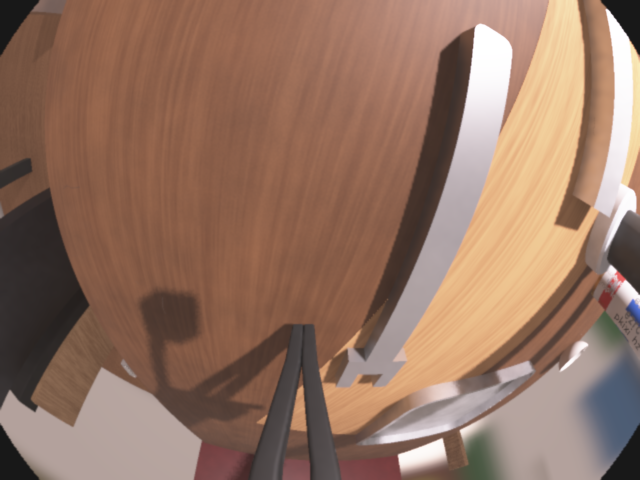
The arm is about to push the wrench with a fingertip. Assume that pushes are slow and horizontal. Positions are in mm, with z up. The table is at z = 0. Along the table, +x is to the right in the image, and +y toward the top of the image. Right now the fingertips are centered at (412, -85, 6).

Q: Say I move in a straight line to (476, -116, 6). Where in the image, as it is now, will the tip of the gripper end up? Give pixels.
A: (400, 352)

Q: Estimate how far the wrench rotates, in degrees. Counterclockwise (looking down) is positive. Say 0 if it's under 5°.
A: 14

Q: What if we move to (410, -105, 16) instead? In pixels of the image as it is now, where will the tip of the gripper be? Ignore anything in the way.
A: (301, 360)

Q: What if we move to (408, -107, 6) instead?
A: (298, 349)

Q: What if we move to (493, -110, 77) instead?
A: (455, 441)
